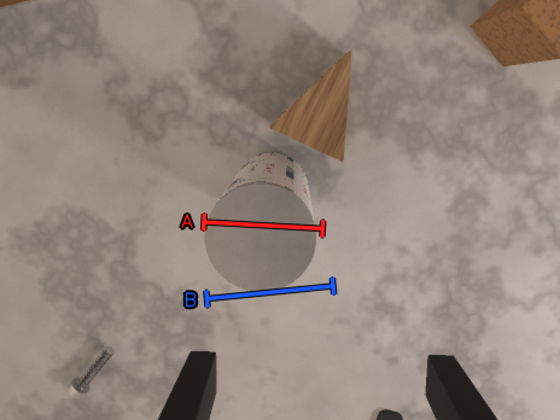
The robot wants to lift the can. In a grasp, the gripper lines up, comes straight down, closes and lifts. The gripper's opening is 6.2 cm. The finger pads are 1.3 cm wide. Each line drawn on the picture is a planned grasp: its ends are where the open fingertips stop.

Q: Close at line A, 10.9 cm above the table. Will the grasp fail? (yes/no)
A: no
